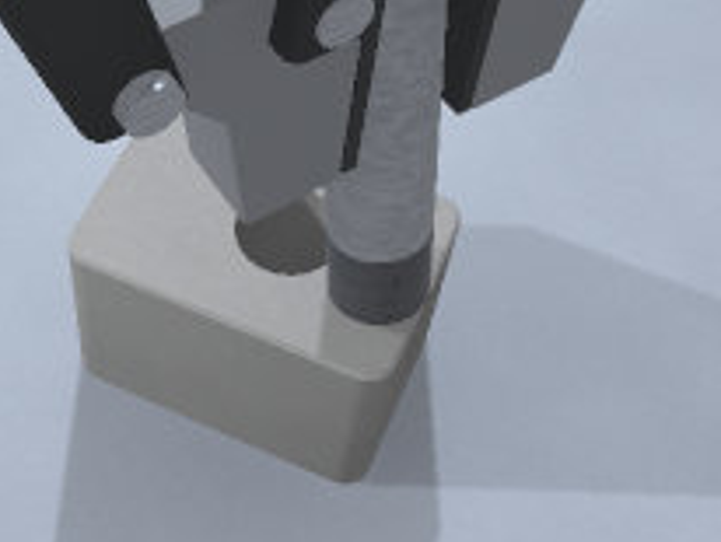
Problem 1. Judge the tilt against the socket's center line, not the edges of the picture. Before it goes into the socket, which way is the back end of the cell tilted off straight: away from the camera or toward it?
The back end is tilted 4° away from the camera.
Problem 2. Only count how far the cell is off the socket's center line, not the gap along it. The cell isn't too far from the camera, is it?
No, it isn't.
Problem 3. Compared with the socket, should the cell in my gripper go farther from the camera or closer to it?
It should go farther from the camera.
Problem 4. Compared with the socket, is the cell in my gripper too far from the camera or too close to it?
It's too close to the camera.
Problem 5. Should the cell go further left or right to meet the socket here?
left
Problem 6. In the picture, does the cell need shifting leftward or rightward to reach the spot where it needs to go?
It needs shifting leftward.
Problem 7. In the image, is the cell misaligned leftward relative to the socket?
No
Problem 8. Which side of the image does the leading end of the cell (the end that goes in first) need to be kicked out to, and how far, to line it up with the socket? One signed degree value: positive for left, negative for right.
7°
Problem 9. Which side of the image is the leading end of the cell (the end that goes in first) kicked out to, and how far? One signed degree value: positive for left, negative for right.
-7°
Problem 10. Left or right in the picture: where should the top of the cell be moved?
Right
